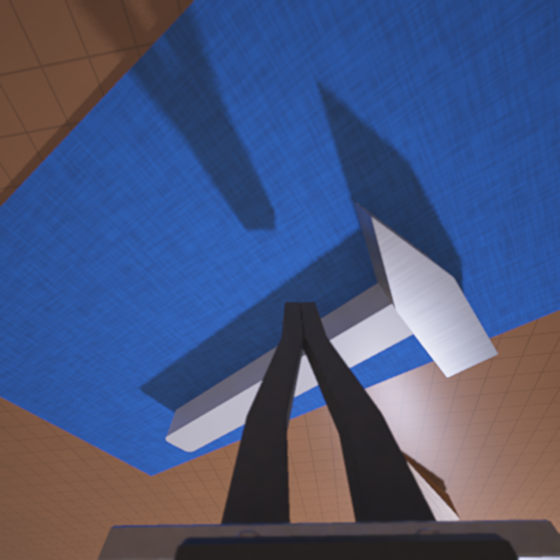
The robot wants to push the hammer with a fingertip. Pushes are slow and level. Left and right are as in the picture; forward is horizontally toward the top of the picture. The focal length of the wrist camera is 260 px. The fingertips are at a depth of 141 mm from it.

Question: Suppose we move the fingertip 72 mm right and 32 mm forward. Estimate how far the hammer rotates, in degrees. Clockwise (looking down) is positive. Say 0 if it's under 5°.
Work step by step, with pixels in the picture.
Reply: The push goes from (299, 310) to (451, 255).
In the picture, it goes mostly right.
The center of mass is at (406, 311). Projected to the push's height, it's at (415, 323).
The push's line passes above the center of mass.
Pushing right, above the center of mass, turns it clockwise.
Answer: 34

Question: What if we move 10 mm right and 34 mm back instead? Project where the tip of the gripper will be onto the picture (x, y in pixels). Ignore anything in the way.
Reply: (313, 355)

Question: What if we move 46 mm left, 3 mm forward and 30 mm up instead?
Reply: (200, 346)
